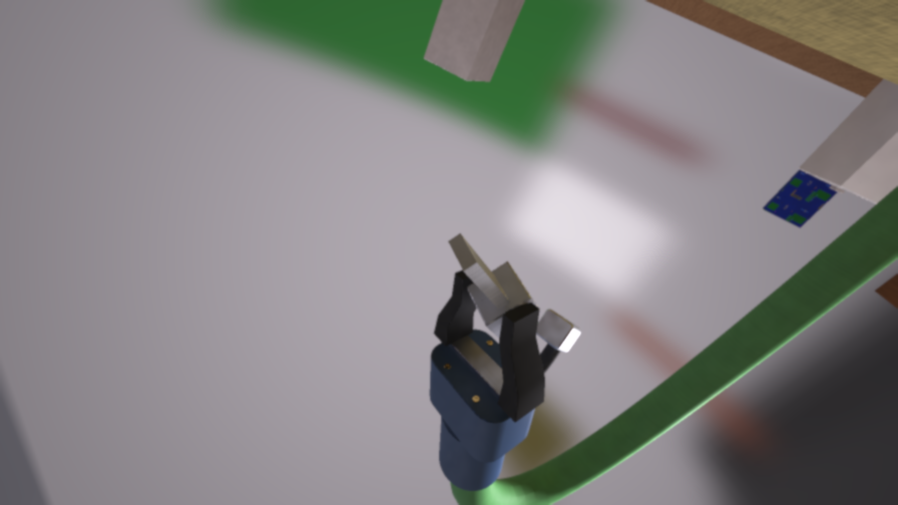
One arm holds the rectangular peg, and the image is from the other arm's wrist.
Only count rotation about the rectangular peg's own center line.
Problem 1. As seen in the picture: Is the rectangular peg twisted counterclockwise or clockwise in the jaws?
clockwise
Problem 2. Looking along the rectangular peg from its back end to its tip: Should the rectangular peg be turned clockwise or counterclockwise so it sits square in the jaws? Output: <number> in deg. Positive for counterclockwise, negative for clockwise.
-18
